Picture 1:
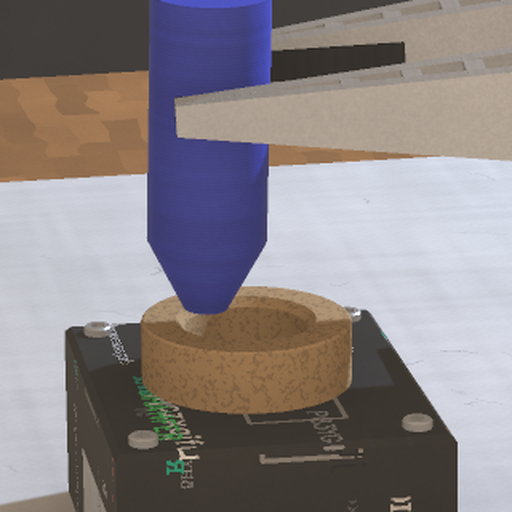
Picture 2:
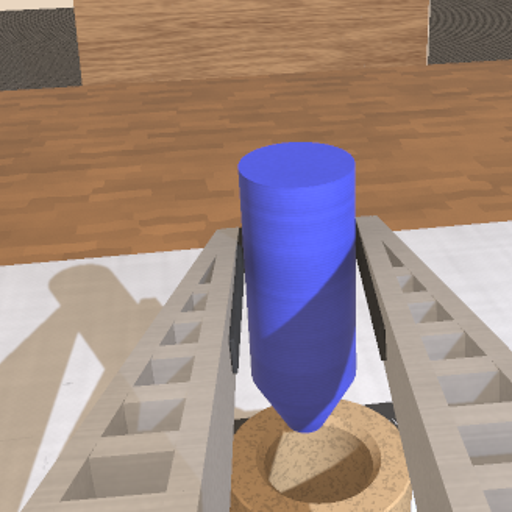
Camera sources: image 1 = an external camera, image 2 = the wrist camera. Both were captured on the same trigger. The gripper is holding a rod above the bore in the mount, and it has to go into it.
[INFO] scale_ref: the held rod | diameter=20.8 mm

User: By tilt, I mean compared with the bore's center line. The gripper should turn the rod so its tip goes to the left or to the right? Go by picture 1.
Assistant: So the tip goes to the right.
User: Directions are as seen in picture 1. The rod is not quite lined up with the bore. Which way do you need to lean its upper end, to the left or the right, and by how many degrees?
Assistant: To the left, 2°
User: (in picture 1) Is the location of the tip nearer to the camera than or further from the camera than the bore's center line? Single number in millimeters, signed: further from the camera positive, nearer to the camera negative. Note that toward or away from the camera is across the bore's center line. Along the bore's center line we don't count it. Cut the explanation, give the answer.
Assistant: -2.5
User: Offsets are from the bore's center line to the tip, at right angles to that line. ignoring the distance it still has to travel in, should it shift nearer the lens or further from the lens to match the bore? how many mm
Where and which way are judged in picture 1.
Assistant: further from the lens, 2.5 mm
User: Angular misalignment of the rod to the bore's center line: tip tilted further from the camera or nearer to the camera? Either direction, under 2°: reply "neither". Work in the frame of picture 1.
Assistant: neither
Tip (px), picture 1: (205, 307)
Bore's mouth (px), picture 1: (245, 318)
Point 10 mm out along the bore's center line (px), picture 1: (245, 263)
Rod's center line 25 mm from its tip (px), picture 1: (207, 170)
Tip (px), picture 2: (305, 419)
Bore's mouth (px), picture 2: (318, 455)
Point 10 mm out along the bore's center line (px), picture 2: (318, 413)
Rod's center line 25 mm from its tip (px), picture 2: (301, 314)
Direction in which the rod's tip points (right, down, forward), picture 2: [0.04, 0.93, 0.36]
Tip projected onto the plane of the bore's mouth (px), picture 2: (305, 431)
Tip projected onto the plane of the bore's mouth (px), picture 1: (205, 323)
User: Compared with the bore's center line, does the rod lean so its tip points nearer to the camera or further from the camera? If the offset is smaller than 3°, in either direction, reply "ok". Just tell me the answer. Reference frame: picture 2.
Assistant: ok
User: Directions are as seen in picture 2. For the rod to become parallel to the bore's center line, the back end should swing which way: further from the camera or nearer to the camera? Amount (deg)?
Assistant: Further, 2°
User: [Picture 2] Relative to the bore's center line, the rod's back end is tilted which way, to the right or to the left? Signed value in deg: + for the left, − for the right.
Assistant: 1
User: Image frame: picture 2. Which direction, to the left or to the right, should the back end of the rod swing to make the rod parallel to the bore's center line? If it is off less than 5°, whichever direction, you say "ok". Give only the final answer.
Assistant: ok
